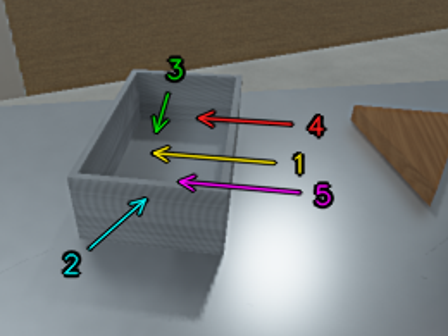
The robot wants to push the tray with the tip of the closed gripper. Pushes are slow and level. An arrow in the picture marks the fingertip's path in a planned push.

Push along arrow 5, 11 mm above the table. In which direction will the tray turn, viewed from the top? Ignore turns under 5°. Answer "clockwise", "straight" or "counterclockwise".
clockwise

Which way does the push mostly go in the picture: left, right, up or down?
left
